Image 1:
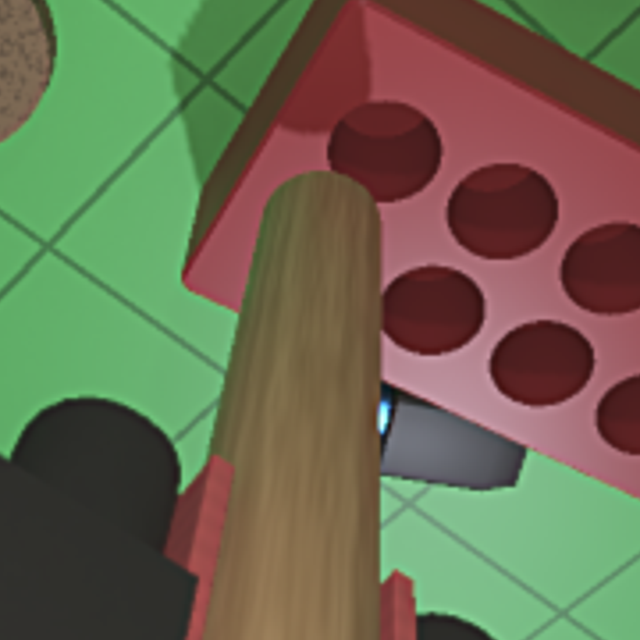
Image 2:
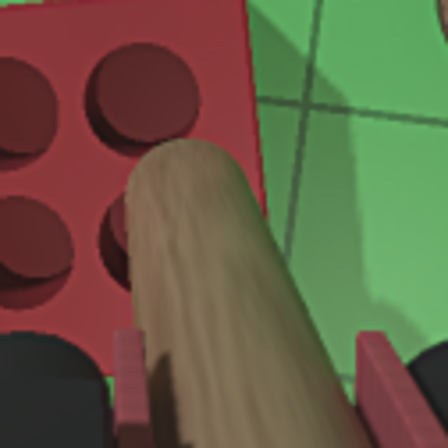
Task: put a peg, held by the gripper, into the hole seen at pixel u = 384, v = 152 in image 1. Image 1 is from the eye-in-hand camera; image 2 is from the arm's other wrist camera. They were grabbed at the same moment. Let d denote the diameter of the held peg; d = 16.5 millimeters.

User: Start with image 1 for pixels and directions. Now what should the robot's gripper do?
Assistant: Swing the peg's back end 7 deg away from the viewer, pivoting on its tip. Shift the peg 9 mm to the right and 4 mm toward the viewer. Then guide it straight in.
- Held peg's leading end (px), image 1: [321, 227]
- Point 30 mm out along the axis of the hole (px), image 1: [388, 265]
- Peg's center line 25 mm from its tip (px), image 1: [311, 312]
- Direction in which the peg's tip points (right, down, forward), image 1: [0.00, -0.31, 0.95]
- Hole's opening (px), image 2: [156, 241]
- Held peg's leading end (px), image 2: [187, 199]
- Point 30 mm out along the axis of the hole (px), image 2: [144, 290]
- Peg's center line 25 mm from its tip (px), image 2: [202, 257]
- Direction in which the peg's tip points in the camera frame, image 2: [0.00, -0.13, 0.99]
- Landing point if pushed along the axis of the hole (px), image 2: [189, 183]
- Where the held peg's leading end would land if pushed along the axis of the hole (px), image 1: [324, 176]
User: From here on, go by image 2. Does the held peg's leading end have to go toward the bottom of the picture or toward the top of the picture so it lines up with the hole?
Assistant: Down
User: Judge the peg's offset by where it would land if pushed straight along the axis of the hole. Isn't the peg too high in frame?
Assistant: Yes
